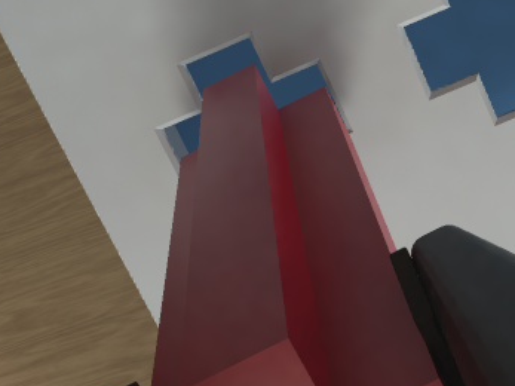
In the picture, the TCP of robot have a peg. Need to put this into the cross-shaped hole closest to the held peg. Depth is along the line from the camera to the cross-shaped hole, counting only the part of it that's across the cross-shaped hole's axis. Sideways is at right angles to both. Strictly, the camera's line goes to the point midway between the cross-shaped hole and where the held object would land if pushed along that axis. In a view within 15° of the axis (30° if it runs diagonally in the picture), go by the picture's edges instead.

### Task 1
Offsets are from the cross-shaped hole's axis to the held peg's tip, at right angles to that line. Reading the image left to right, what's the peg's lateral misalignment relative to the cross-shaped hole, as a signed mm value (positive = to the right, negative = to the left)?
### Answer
+3.3 mm
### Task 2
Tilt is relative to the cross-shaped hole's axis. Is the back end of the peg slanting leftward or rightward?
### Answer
It slants rightward.
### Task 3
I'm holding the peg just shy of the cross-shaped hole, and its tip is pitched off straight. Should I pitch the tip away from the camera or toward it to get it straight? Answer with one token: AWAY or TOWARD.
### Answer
TOWARD
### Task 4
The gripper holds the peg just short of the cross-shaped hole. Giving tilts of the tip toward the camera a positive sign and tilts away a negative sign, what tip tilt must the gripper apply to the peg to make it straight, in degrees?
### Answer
+5°
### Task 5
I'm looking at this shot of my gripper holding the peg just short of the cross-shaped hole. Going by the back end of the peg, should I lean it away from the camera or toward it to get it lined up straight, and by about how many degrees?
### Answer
Away from the camera, 5°
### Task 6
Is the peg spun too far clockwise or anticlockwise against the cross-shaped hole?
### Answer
anticlockwise
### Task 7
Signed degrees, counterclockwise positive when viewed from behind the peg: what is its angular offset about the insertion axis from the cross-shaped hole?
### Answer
+2
